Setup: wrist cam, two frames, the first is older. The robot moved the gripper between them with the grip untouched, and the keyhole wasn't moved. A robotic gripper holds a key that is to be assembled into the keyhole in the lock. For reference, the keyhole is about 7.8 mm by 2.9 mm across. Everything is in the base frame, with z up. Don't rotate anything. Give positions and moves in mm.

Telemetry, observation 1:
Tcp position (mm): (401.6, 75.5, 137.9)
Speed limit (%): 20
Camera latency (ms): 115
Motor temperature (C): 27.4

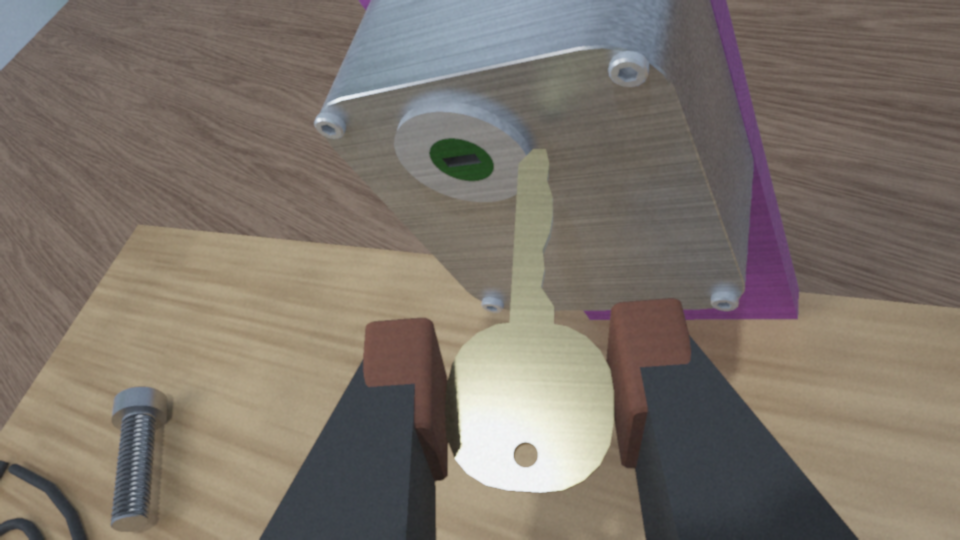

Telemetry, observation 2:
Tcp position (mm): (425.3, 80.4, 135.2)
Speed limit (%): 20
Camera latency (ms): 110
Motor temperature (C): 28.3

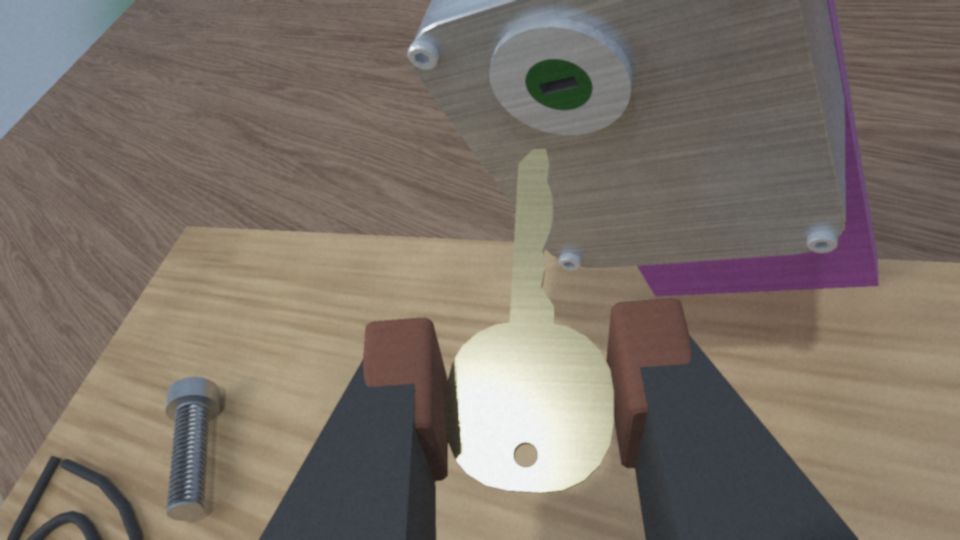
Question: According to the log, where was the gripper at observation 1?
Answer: (401.6, 75.5, 137.9)

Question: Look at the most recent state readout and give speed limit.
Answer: 20%

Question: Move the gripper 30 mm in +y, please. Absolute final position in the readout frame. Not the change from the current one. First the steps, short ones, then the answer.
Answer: Now at (425.3, 80.4, 135.2)
Move by (0.0, 30.0, 0.0)
x: 425.3 + 0.0 = 425.3
y: 80.4 + 30.0 = 110.4
z: 135.2 + 0.0 = 135.2
=> (425.3, 110.4, 135.2)
